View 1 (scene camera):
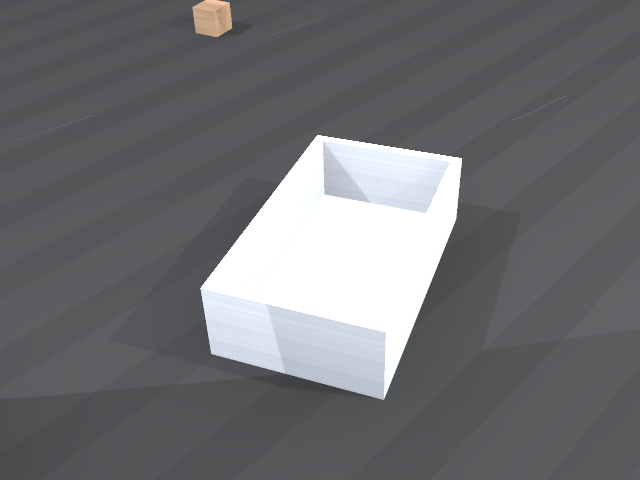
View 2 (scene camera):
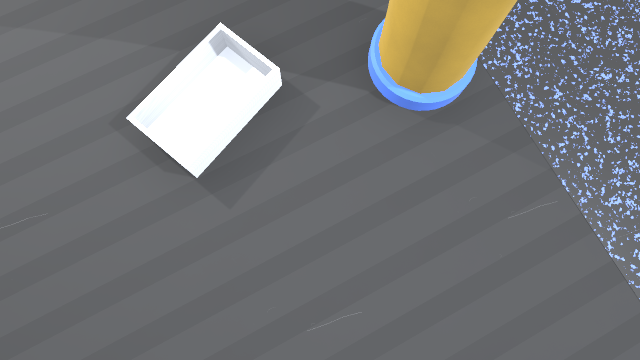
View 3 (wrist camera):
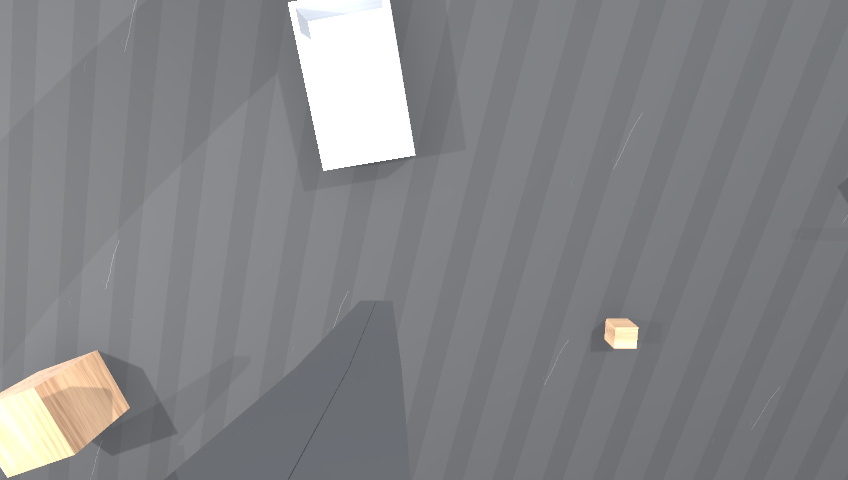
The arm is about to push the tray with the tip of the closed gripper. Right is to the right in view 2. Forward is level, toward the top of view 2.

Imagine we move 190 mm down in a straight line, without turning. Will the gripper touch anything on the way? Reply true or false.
true
